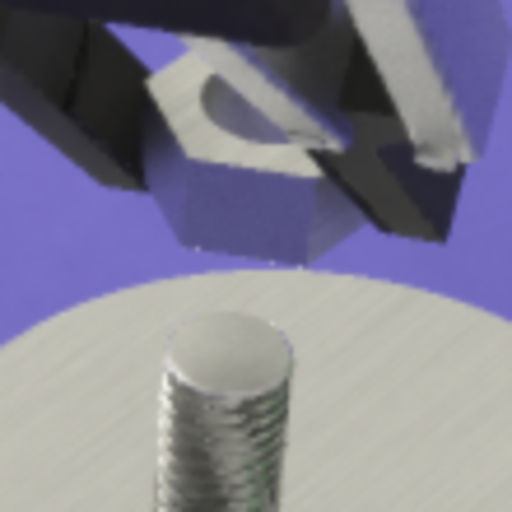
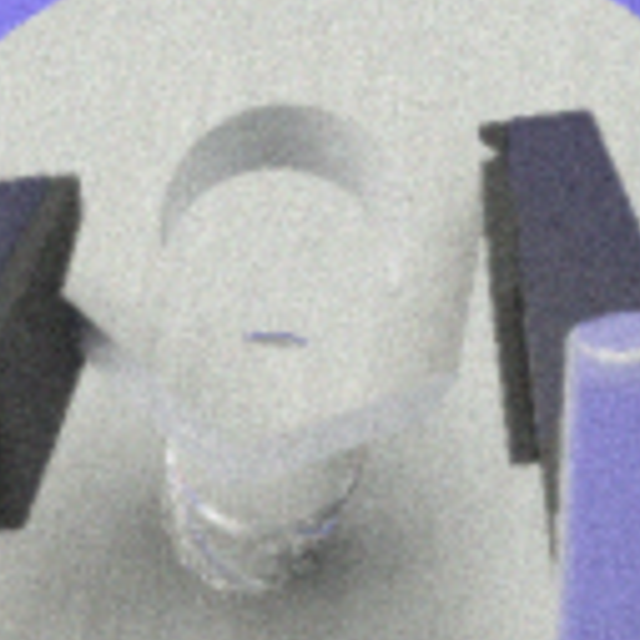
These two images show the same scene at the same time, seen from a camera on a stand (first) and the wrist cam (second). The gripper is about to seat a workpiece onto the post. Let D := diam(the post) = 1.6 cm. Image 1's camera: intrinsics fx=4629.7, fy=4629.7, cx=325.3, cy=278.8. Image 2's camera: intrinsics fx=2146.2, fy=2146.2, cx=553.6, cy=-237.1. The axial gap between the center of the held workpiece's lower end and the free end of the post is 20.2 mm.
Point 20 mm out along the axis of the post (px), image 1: x=241, y=223
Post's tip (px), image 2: x=268, y=429
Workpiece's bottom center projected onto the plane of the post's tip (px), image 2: x=261, y=348
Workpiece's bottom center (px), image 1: x=261, y=191
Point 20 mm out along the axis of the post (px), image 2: x=283, y=369
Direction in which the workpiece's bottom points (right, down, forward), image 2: [-0.17, 0.48, 0.86]
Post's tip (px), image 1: x=229, y=351
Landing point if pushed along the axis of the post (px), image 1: x=249, y=320

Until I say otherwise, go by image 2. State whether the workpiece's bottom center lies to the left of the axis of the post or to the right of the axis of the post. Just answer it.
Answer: Left

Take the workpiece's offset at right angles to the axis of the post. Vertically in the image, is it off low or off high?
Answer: High
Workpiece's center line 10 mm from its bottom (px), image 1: x=267, y=125
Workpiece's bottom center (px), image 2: x=275, y=279
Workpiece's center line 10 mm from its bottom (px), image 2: x=283, y=237
